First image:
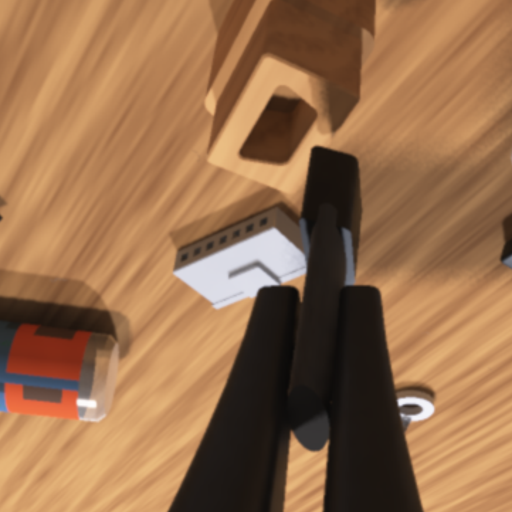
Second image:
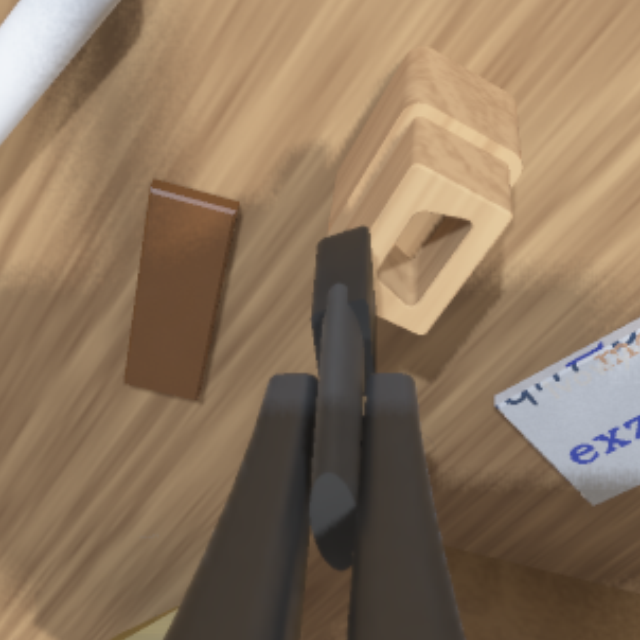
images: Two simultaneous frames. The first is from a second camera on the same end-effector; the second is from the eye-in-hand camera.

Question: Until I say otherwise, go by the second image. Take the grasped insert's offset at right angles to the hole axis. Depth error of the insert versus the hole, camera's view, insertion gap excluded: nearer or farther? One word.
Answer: nearer
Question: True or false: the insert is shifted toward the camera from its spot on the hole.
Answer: True
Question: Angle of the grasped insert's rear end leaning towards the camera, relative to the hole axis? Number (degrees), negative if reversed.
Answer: -1.7
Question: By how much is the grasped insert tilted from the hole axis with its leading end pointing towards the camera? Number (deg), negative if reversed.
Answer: 1.7
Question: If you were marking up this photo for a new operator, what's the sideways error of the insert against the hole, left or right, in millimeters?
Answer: Left, 10.1 mm
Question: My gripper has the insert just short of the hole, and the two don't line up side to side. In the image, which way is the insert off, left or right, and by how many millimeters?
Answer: Left, 10.1 mm
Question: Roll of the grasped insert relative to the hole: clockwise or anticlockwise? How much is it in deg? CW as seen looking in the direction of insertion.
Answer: 31.4° anticlockwise
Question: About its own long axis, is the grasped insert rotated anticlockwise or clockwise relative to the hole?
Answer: Anticlockwise
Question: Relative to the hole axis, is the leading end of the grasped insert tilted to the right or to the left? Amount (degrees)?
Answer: 2.6° left
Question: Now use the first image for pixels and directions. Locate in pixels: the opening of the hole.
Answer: (280, 131)
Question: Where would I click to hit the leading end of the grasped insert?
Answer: (338, 183)
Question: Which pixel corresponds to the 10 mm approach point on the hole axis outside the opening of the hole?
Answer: (274, 175)
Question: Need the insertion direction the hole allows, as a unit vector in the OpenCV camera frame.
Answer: [0.00, -0.83, 0.56]
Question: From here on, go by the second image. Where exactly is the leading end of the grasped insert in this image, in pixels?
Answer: (347, 274)
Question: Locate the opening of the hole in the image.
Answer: (419, 256)
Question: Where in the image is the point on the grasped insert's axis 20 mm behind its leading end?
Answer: (342, 372)
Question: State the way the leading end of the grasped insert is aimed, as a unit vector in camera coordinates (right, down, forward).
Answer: [-0.03, -0.73, 0.68]
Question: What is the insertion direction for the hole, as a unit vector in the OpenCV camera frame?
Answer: [0.01, -0.71, 0.71]
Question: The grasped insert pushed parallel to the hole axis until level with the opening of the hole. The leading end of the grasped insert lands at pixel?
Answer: (351, 238)
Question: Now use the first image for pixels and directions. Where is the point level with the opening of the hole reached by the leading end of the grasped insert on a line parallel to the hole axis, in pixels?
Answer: (340, 145)
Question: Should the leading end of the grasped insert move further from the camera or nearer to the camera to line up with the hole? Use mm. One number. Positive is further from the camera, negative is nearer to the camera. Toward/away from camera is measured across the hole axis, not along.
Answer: -1.6
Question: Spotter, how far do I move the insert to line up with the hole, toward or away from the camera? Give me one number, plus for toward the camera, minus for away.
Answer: +1.6 mm
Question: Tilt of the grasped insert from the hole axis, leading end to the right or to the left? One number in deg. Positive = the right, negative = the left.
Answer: 2.7
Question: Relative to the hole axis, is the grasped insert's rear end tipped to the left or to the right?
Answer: Left
